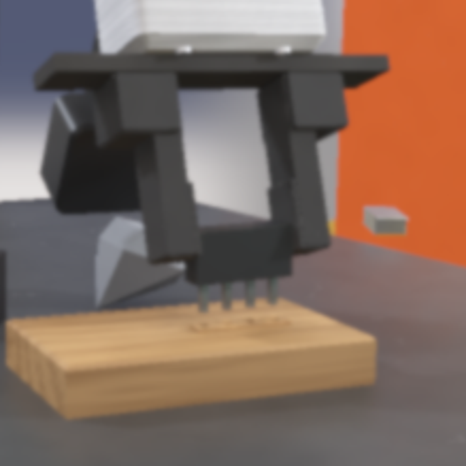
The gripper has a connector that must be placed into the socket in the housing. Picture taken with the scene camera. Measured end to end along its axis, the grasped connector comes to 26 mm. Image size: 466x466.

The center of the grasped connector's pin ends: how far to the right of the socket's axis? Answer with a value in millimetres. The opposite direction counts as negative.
-1
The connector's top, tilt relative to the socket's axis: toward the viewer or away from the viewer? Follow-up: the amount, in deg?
0°
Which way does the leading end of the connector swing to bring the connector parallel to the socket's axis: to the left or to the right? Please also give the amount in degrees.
1° left
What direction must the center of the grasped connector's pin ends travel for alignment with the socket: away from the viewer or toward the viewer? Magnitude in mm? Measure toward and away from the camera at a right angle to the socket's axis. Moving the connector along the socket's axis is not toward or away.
Unclear from this view: somewhere between 7 mm toward and 5 mm away. I'd look again from closer, or from another side.
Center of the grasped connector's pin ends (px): (238, 308)
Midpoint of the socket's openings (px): (240, 321)
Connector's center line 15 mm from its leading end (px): (238, 260)
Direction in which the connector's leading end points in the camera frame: [0.02, 0.99, 0.14]
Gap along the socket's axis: 3 mm
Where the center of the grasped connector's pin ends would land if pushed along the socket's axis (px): (238, 317)
